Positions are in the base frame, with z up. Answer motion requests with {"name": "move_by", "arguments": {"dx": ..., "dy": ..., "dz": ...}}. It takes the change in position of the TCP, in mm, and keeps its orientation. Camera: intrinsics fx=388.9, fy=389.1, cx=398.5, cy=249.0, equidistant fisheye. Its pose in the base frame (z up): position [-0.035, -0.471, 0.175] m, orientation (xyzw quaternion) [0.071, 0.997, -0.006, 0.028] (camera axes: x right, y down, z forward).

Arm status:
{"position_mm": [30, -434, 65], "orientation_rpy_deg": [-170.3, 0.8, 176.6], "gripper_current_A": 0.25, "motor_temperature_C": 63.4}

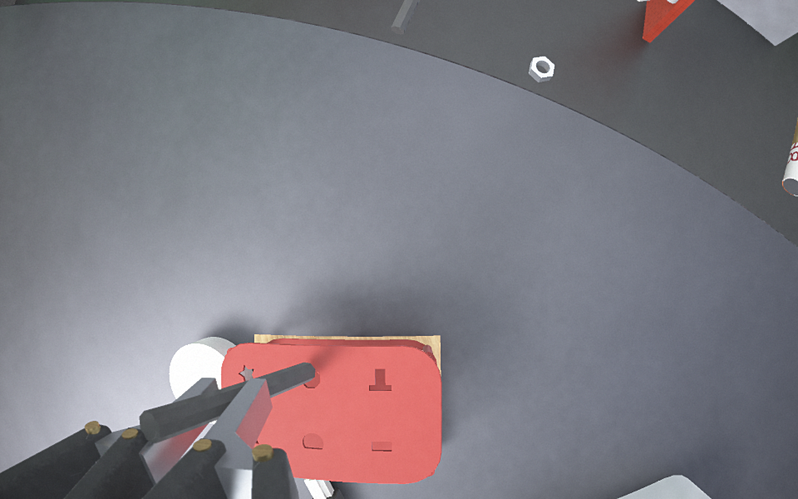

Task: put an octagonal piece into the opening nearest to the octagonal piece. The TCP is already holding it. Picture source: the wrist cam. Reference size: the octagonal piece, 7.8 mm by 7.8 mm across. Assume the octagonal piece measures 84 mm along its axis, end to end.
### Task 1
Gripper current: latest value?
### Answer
0.25 A

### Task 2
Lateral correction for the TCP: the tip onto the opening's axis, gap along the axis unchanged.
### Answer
{"name": "move_by", "arguments": {"dx": 0, "dy": 3, "dz": 1}}

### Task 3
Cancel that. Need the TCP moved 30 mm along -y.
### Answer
{"name": "move_by", "arguments": {"dx": 0, "dy": -30, "dz": 0}}
